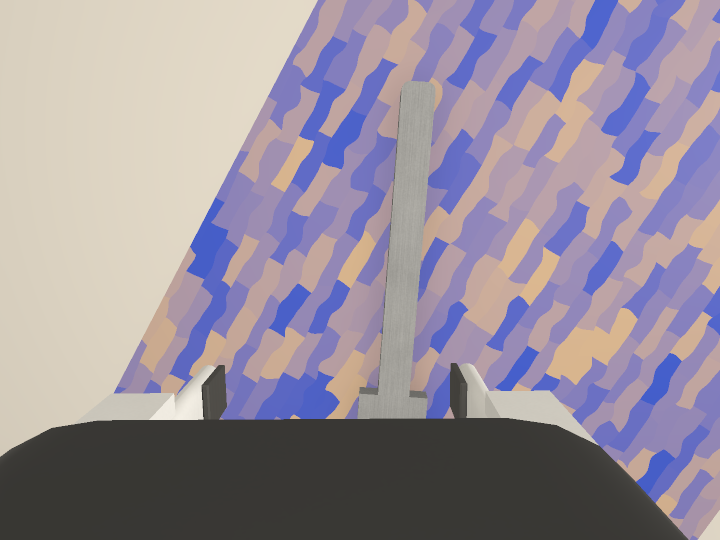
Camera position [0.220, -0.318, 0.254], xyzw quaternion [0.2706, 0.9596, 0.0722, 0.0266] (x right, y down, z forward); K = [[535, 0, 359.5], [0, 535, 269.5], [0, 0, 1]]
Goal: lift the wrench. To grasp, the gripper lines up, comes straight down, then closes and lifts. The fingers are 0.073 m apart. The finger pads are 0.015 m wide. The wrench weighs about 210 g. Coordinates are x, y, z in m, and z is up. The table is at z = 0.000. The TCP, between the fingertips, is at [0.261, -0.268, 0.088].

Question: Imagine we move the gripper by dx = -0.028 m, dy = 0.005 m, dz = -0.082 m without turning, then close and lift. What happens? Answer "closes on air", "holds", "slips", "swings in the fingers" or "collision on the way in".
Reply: holds

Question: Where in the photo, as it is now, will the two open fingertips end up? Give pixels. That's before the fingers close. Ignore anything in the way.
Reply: [325, 301] and [479, 300]

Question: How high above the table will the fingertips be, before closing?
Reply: 0.006 m
